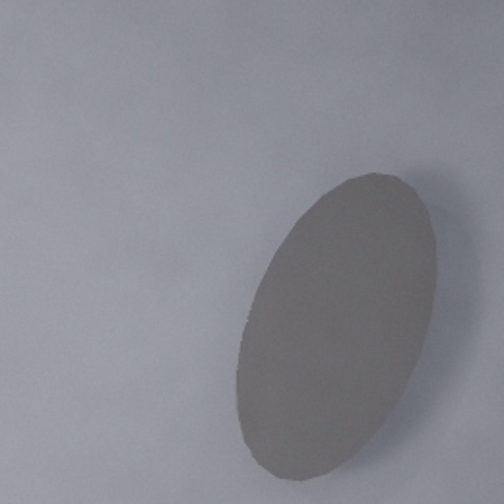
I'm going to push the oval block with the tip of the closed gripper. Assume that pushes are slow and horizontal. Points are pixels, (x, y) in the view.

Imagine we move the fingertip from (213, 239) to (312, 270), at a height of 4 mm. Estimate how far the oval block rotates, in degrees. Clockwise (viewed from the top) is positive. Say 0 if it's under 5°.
14
